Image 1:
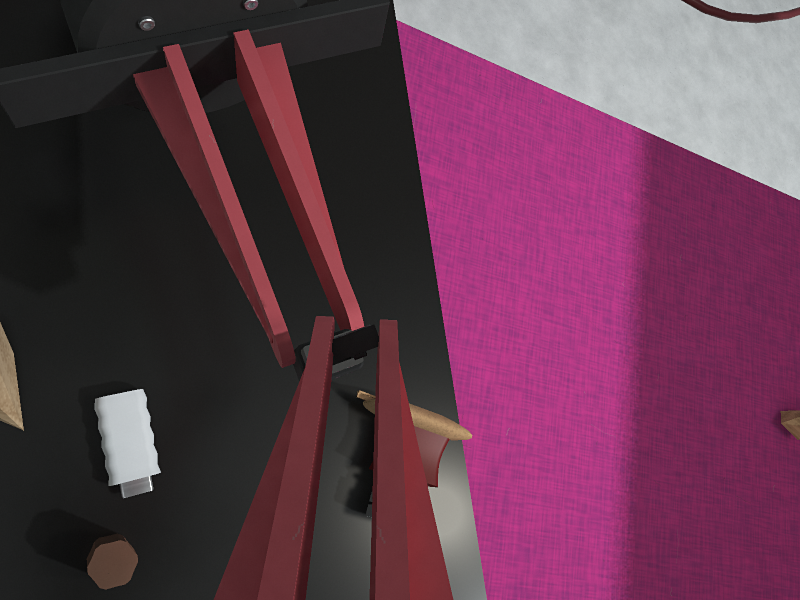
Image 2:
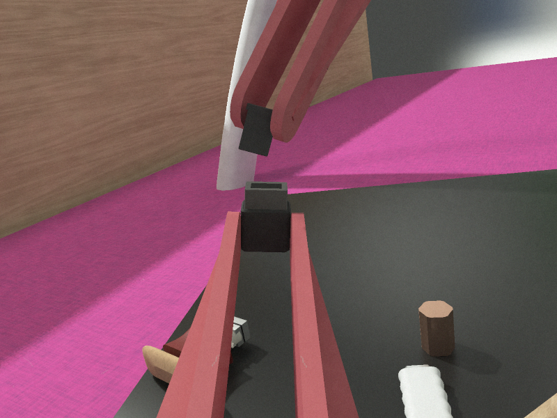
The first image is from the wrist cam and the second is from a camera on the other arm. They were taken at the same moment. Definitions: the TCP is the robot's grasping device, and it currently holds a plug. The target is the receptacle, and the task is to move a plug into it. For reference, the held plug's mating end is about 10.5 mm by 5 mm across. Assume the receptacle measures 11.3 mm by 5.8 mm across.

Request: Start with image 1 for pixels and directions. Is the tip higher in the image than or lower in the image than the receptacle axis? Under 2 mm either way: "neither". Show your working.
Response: Tip at (356, 339), receptacle at (333, 354)
Gap along the axis ≈ 12.8 mm
Pushed straight in, it lands at (348, 344)
Its miss has a component of 9.8 px up in the image
Scale that way ≈ 3.49 px/mm
Offset = 9.8 / 3.49 = 2.8 mm
Answer: Higher

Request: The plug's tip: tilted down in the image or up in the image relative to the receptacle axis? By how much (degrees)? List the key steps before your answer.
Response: Tip at (356, 339)
10 mm back along its center line: (355, 341)
If it were straight, that would be at (363, 334)
The difference has a component of 7.3 px down in the image
At about 3.9 px/mm, that's 7.3 / 3.9 = 1.9 mm
Its back end leans asin(1.9 / 10) = 11° that way, so its tip points up in the image
Answer: 11 deg up

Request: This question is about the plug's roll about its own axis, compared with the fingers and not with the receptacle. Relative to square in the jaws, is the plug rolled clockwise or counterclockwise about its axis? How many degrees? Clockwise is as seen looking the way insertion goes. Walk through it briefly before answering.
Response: Across its tip, its midline runs from (337, 346) to (374, 332)
Square in the fingers, that would run from (336, 338) to (375, 340)
So it's rolled about 23° counterclockwise
Answer: 23 deg counterclockwise

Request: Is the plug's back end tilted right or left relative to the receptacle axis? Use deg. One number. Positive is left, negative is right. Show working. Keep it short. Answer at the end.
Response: Tip at (356, 339)
10 mm back along its center line: (355, 341)
If it were straight, that would be at (363, 334)
The difference has a component of 7.2 px left
At about 3.87 px/mm, that's 7.2 / 3.87 = 1.9 mm
Its back end leans asin(1.9 / 10) = 11° that way, so its tip points right
Answer: 11
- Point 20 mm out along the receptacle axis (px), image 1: (345, 346)
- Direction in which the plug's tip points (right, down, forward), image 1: [-0.05, 0.00, 1.00]
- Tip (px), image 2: (252, 152)
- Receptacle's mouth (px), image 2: (266, 185)
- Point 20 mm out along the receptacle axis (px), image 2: (267, 131)
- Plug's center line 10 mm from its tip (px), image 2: (260, 124)
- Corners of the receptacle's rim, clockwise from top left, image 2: (251, 183), (281, 183), (281, 188), (250, 188)
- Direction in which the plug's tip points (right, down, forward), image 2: [-0.26, 0.93, 0.24]
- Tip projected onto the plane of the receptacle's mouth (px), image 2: (252, 186)
